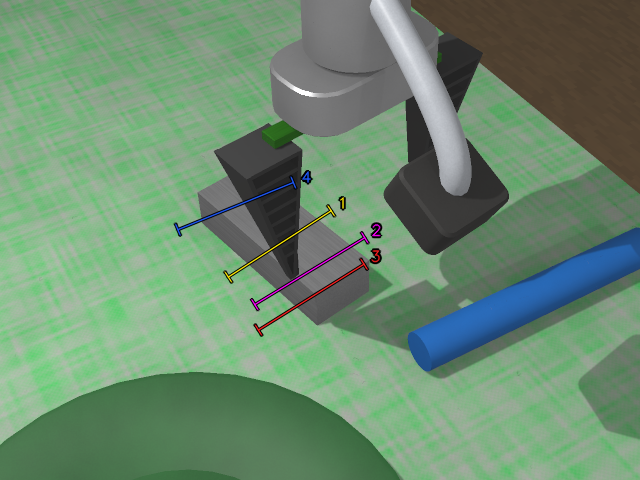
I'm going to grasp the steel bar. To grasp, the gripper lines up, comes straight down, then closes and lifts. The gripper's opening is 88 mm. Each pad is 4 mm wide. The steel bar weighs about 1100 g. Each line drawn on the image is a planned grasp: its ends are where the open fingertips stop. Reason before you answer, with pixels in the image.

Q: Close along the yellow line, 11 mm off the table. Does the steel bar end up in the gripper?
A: Open fingertips: [228, 277] and [331, 210]
Way in: clear.
The fingers overlap it by 18 mm from their tips.
Width at the pads: 42 mm
Once gripped, the pads press on it head-on.
Weight: about 1100 g
Center of mass: [281, 240], 1 mm horizontally from the middle of where it's gripped
The pads can hold that.
Answer: Yes
